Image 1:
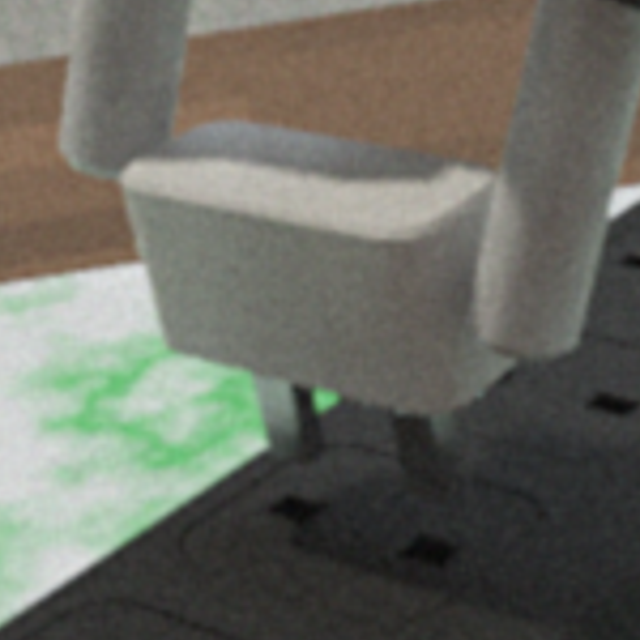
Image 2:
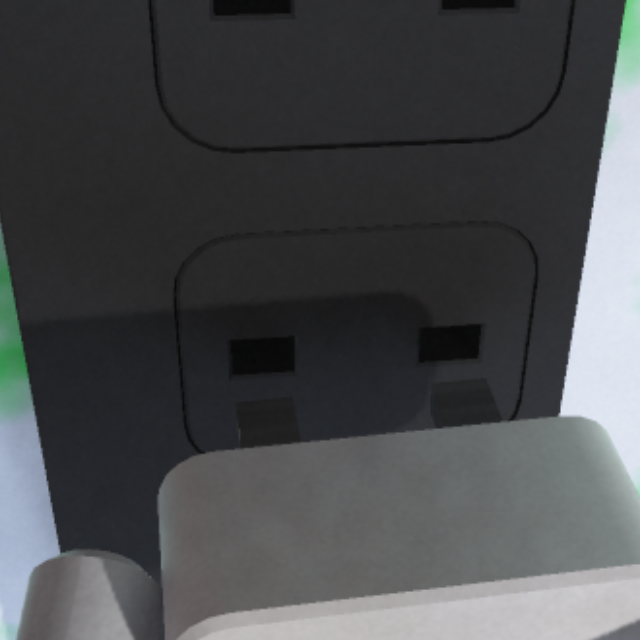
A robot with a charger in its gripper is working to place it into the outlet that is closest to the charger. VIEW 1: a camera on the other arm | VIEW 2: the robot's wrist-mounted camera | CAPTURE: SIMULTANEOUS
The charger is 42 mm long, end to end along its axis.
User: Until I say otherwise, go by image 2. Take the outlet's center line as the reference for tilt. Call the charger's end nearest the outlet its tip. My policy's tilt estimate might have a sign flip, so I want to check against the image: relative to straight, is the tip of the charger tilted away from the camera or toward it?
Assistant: The tip is tilted away from the camera.
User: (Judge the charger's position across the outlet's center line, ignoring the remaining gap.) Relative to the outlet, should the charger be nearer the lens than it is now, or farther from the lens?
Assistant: Nearer
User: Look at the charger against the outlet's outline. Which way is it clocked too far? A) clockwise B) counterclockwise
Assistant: B
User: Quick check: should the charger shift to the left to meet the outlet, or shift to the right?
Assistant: It should shift to the right.
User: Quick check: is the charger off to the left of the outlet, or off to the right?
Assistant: It's off to the left.
